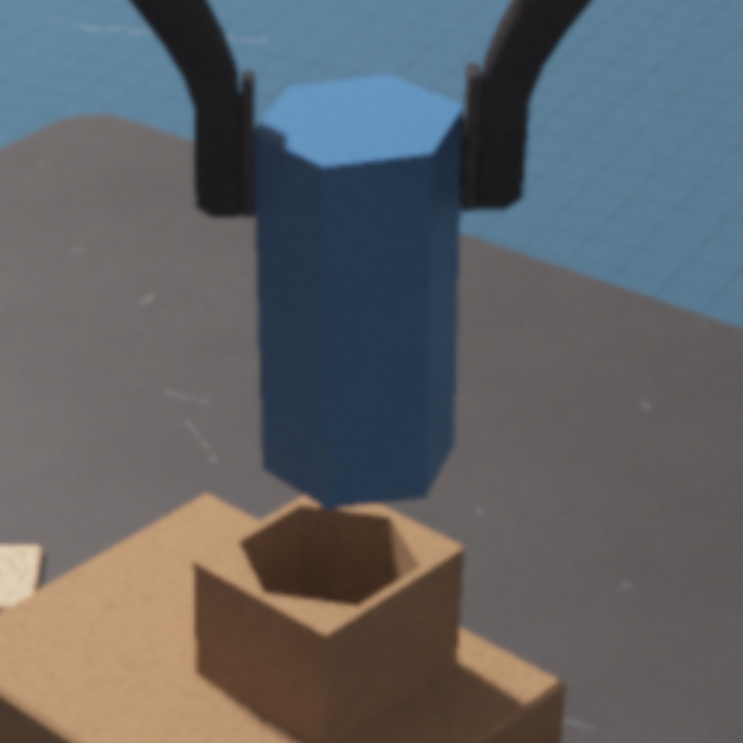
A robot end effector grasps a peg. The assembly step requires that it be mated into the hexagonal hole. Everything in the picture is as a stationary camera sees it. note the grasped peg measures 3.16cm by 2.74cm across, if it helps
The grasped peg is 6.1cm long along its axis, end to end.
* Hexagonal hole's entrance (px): [328, 554]
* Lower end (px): [358, 457]
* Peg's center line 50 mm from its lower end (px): [357, 184]
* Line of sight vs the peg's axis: 56°
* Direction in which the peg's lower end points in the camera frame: [0.11, 0.81, 0.57]
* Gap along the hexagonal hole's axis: 25.8 mm
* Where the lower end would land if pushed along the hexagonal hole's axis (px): [355, 584]
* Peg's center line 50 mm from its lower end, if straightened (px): [365, 181]
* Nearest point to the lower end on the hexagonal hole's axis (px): [330, 428]

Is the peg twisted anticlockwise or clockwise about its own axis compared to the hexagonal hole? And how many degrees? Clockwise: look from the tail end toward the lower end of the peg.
Anticlockwise, 23°

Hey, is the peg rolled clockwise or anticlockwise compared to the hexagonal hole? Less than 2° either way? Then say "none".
Anticlockwise

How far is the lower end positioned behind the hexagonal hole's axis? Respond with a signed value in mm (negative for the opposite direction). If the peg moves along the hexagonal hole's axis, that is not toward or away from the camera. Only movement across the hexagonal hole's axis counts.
-8.6

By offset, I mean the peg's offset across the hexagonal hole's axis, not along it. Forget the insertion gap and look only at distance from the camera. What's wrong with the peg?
Too close to the camera.
